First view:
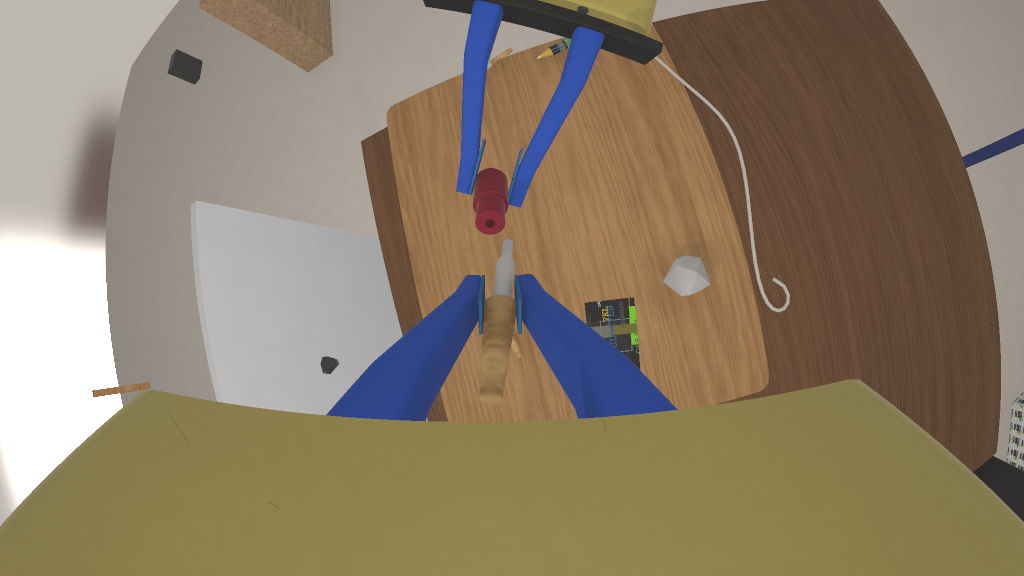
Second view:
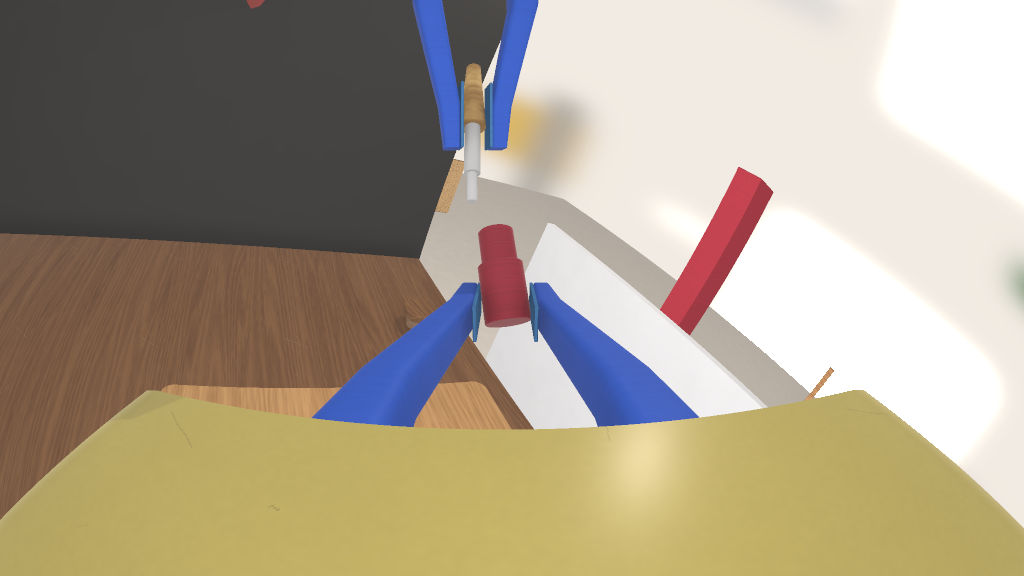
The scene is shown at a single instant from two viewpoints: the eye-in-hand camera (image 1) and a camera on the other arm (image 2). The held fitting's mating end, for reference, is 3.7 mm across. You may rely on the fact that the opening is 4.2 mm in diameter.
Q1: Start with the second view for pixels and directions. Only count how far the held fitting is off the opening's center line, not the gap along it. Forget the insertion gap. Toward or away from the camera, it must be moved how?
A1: Away from the camera
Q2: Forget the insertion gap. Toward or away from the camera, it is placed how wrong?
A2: Too much toward the camera
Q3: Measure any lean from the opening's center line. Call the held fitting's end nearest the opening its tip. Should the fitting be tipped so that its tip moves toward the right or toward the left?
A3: Its tip should move toward the right.
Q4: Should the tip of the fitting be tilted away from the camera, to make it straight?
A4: No
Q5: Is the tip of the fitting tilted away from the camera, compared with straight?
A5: Yes
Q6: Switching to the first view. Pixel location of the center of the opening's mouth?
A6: (490, 223)
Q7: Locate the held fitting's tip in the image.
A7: (508, 242)
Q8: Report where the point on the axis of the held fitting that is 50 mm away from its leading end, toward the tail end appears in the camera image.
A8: (495, 350)
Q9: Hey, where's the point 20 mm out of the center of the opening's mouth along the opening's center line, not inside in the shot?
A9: (489, 257)
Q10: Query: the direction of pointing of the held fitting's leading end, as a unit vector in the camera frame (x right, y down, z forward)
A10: [0.06, -0.69, 0.72]
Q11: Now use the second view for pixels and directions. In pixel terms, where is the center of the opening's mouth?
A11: (495, 231)
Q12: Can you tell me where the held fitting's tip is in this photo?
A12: (472, 201)
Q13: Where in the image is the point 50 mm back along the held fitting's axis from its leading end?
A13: (473, 94)
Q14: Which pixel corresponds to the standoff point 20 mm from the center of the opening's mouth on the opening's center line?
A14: (488, 181)
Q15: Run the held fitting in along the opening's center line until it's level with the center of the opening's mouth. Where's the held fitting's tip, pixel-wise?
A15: (475, 232)
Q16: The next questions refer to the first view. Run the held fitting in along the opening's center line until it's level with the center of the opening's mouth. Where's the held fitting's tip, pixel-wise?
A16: (507, 223)
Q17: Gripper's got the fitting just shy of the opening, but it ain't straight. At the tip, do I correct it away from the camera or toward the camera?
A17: Toward
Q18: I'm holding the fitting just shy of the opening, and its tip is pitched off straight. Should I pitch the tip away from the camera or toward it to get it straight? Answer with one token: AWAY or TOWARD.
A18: TOWARD
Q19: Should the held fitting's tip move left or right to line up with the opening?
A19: Left
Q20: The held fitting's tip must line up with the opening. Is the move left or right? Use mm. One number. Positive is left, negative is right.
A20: 7
